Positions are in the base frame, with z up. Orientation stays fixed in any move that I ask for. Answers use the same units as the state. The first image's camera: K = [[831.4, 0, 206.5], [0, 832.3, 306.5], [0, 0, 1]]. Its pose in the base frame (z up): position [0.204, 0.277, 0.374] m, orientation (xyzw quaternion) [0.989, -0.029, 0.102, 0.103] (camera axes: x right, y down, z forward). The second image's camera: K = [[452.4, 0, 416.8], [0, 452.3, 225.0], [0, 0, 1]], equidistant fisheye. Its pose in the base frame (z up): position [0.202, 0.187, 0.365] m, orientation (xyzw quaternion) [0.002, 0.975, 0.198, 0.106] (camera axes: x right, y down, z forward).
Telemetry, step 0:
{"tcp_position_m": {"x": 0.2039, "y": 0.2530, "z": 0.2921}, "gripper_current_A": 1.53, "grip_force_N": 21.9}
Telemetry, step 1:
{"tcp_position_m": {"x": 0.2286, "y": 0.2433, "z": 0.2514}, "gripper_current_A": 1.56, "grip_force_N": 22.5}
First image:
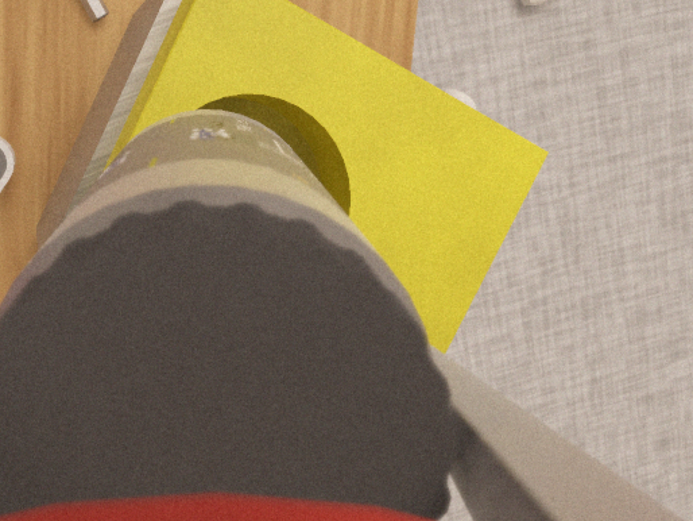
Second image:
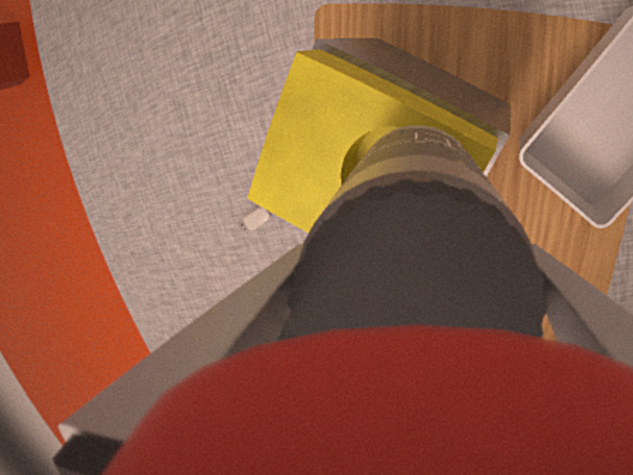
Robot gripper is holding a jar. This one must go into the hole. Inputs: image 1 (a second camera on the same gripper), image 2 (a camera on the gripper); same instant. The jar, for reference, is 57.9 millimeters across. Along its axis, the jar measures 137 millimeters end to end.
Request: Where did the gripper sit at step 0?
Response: {"x": 0.2039, "y": 0.2530, "z": 0.2921}
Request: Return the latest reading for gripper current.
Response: 1.56 A
